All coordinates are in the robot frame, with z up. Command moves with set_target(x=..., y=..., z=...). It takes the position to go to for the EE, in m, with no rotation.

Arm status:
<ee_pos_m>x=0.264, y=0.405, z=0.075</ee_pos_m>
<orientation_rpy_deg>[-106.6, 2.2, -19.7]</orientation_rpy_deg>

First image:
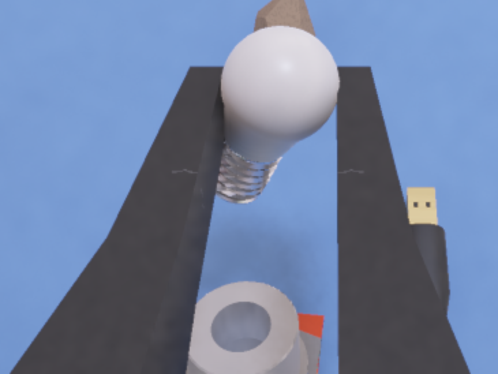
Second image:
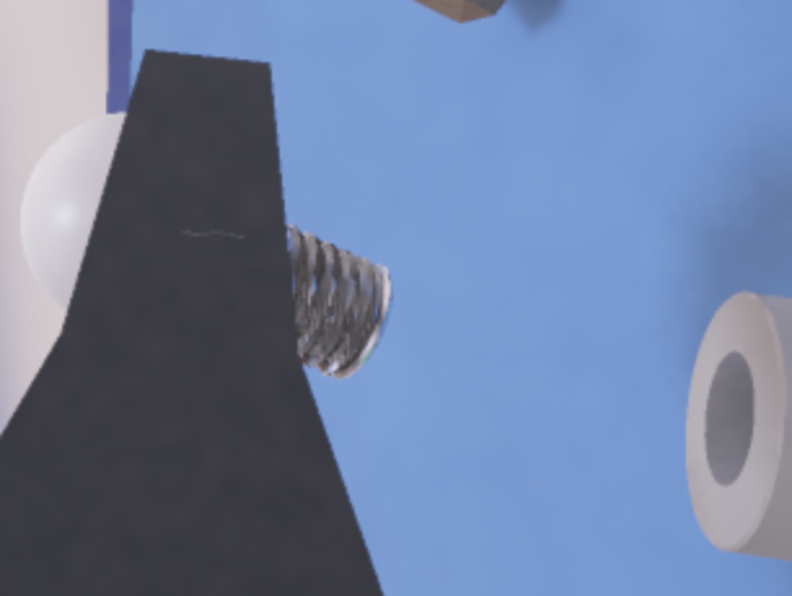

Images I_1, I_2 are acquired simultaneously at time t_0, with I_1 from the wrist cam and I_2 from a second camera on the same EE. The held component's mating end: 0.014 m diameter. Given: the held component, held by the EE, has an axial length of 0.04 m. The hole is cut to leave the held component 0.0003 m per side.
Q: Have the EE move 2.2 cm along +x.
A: set_target(x=0.286, y=0.405, z=0.075)
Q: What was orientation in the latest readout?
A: [-106.6, 2.2, -19.7]
